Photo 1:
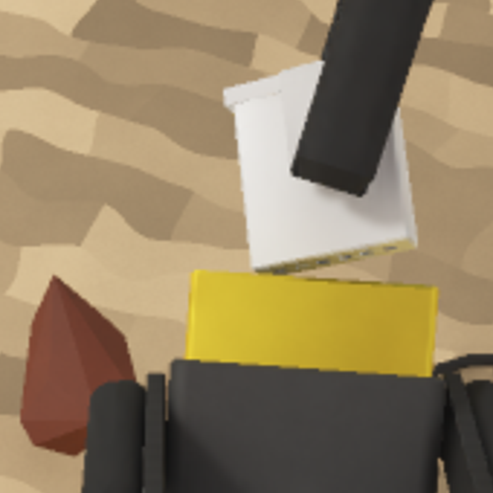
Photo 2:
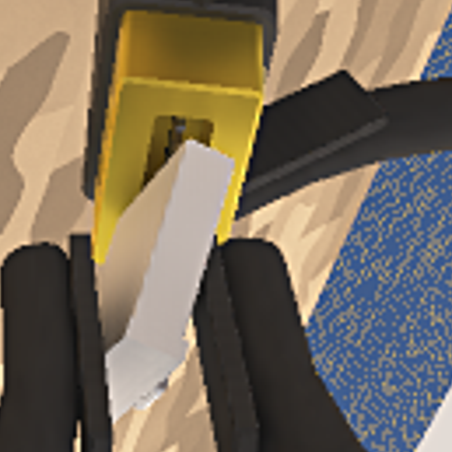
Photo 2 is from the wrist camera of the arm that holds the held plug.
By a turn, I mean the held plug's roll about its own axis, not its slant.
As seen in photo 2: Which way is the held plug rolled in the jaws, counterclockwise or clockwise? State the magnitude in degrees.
18° clockwise

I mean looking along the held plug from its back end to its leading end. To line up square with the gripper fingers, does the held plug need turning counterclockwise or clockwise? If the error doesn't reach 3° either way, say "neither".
Counterclockwise
